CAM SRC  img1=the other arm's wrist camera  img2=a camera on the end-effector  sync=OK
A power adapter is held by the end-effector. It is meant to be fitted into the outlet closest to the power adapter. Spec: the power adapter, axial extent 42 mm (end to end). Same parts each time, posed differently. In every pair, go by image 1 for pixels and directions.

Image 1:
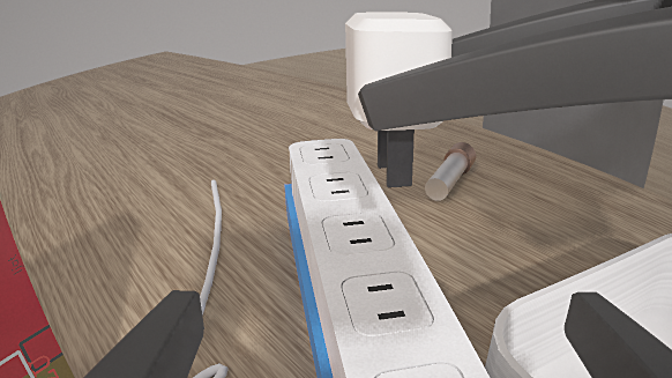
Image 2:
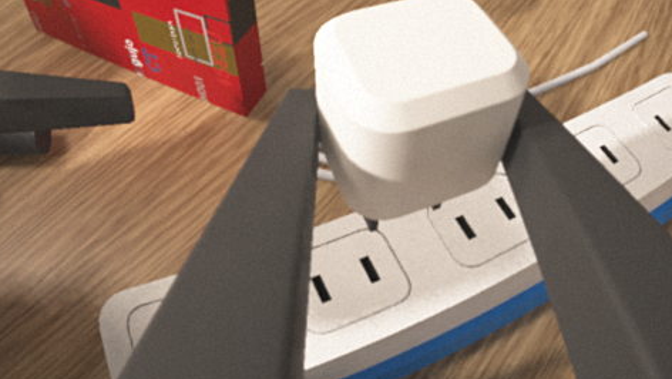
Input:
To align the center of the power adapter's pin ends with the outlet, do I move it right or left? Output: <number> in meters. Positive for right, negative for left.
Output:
-0.0011
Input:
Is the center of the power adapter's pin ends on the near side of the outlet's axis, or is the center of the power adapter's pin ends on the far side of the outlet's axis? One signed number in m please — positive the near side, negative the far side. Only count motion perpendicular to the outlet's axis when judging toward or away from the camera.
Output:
-0.0098
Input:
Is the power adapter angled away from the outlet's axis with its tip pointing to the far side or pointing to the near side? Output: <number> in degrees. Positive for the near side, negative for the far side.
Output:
0

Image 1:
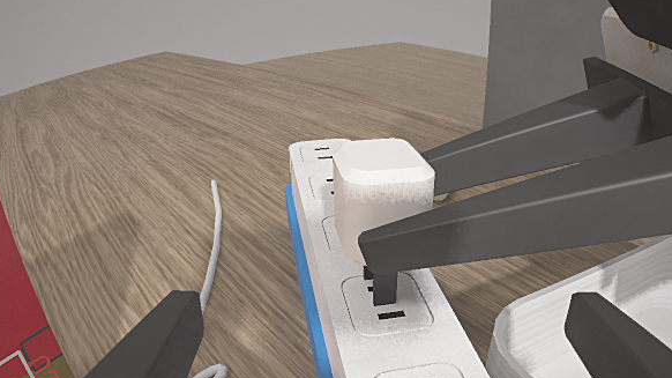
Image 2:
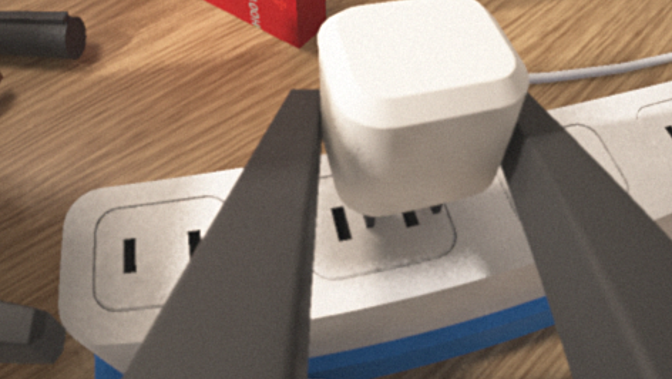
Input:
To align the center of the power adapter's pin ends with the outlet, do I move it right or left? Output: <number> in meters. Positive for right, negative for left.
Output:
0.0020
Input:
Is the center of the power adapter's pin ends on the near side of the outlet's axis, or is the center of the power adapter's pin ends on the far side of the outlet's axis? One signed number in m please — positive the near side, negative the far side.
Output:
-0.0045
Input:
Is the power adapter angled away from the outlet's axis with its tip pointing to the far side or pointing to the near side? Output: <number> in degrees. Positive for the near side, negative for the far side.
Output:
0
